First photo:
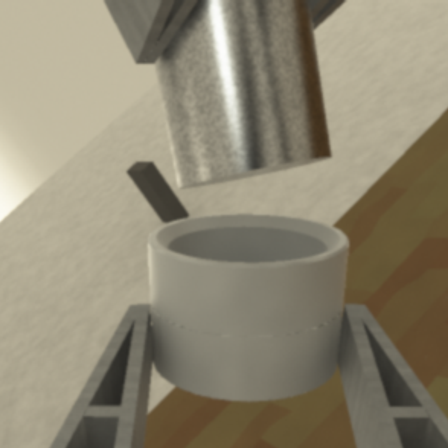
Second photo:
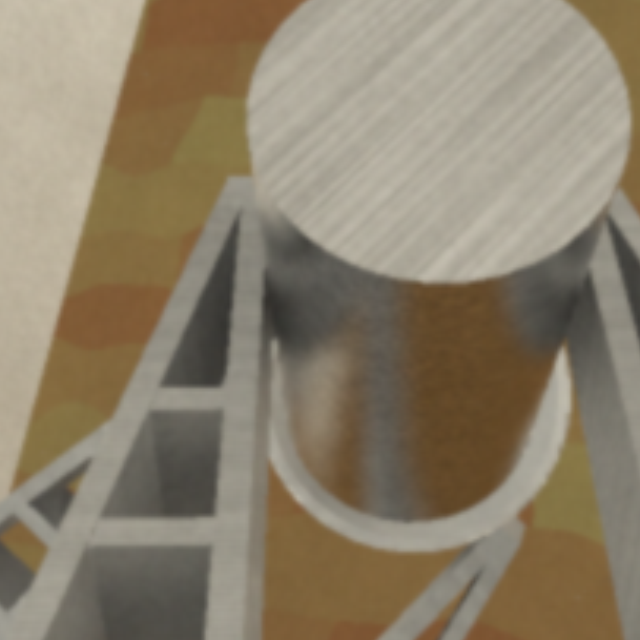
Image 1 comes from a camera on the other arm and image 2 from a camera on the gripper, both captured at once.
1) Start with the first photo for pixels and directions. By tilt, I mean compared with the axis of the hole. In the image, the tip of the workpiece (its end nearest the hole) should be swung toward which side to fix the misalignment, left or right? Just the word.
left

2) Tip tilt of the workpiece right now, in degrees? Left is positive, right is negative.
-12°

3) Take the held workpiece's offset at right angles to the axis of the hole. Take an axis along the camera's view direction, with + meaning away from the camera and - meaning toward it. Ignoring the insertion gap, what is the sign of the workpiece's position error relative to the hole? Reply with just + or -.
-

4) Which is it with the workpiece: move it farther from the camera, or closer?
Move it farther from the camera, 1.9 mm.

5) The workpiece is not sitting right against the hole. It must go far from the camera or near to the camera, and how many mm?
Far from the camera, by 1.9 mm.

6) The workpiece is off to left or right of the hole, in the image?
Right

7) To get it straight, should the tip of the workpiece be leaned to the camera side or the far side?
Lean it 12° to the far side.

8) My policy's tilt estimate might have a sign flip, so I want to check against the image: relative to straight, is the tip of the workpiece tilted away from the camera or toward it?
The tip is tilted toward the camera.
